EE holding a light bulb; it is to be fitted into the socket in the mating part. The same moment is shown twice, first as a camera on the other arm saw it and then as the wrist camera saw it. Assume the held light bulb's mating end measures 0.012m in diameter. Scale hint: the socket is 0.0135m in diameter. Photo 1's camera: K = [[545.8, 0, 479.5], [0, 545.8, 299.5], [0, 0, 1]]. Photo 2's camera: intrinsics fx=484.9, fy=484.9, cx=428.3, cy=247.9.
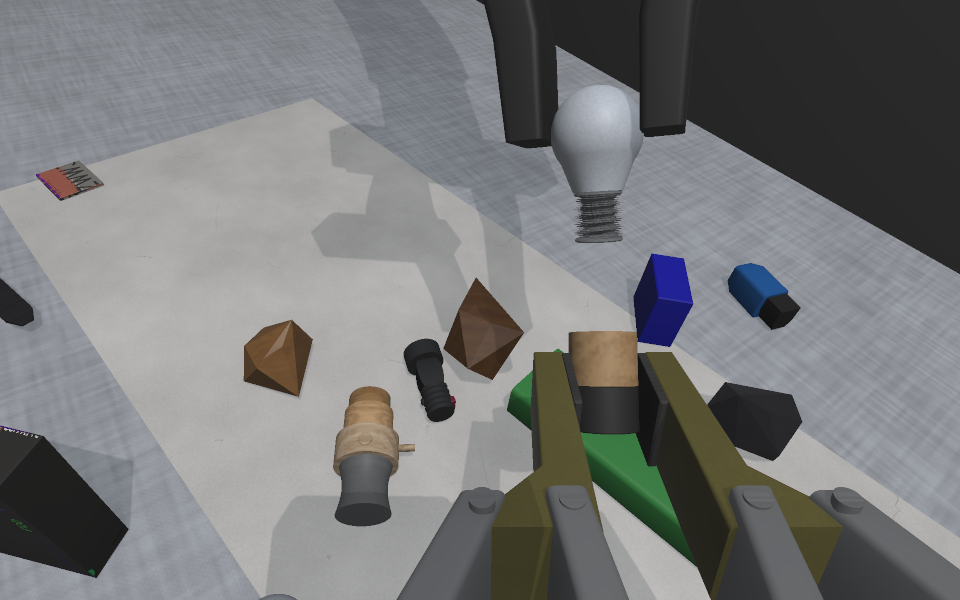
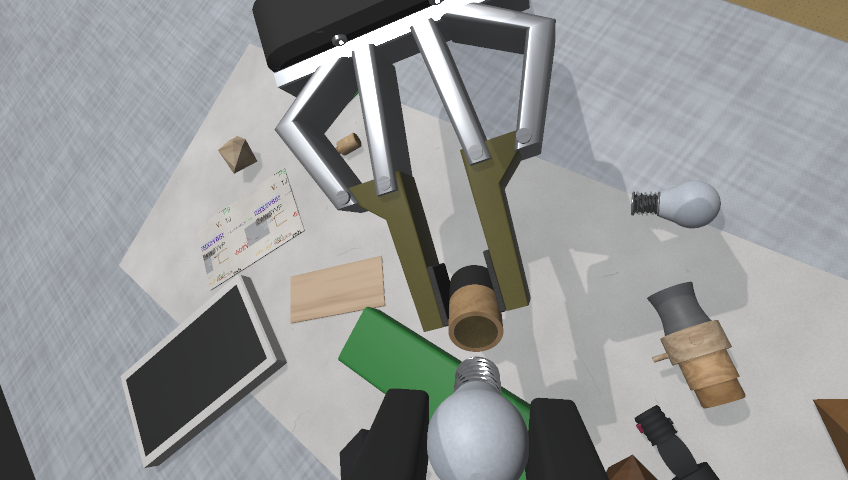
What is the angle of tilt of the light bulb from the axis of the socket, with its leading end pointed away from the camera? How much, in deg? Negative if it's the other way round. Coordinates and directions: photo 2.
+16
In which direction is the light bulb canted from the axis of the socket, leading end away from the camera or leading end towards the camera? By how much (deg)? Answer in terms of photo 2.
16° away
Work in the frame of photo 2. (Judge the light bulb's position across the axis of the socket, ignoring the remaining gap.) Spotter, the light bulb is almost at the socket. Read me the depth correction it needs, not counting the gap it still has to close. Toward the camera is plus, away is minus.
-6 mm
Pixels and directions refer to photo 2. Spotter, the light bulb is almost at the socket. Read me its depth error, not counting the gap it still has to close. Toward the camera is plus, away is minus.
+6 mm
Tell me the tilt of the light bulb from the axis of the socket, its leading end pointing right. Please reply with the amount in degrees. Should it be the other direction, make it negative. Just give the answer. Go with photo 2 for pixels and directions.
+1
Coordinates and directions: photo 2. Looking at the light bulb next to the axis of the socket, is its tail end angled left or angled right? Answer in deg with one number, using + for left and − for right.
+1
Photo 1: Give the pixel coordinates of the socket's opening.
x=602, y=332
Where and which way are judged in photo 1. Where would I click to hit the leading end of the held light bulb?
x=598, y=241
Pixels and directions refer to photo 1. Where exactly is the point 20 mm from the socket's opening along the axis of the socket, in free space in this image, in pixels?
x=600, y=254
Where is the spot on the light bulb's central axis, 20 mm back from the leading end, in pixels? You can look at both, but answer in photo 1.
x=597, y=157
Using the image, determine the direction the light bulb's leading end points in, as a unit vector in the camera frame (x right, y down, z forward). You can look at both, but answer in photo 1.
[0.06, 0.98, 0.17]
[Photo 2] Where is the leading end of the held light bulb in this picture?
x=477, y=375
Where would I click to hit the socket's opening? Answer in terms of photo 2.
x=475, y=332
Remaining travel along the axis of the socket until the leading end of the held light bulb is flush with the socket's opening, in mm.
22 mm
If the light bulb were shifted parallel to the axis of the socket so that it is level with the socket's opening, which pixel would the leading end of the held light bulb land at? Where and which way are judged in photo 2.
x=475, y=318
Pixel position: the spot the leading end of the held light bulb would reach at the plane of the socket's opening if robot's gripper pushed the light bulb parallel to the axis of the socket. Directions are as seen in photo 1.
x=600, y=331
